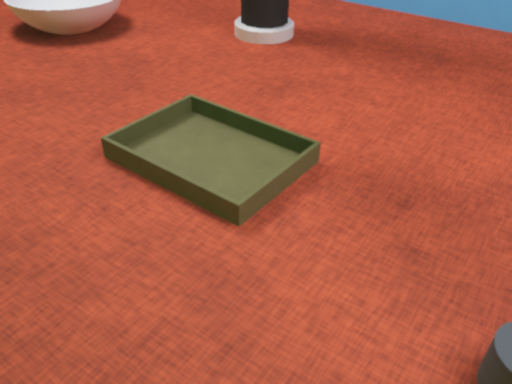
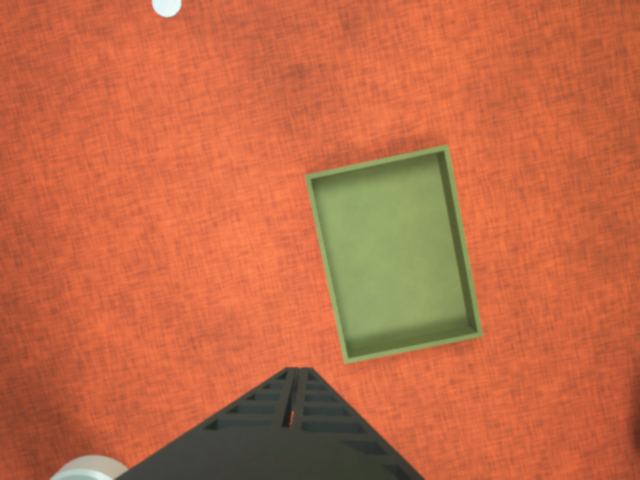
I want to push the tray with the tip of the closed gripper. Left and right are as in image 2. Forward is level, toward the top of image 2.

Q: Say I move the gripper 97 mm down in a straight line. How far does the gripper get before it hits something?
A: All the way
